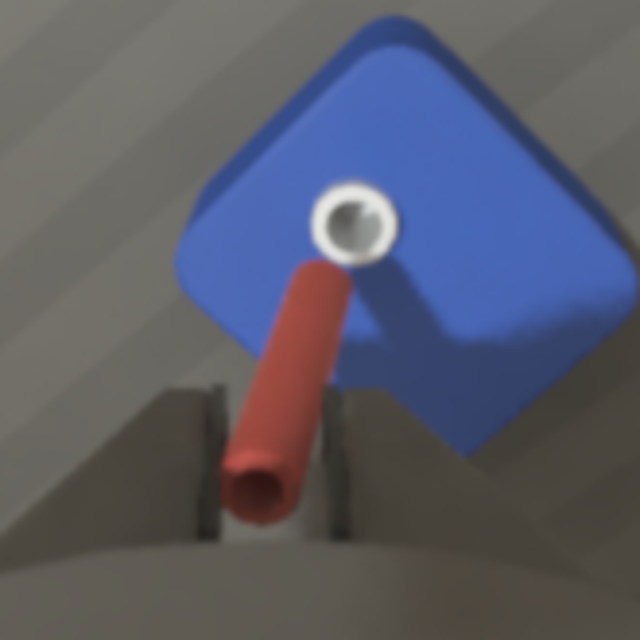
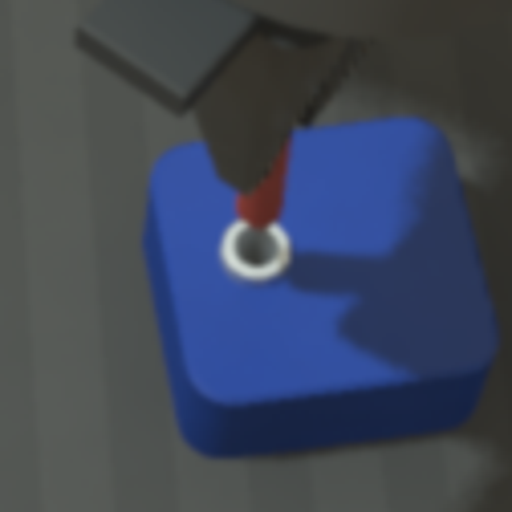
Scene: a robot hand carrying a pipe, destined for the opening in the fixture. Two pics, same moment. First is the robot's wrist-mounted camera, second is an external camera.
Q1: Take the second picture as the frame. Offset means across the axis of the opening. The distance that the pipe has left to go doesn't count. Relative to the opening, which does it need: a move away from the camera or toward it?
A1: away

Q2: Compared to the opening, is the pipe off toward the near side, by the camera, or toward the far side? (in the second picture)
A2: Toward the near side, 3.6 mm.
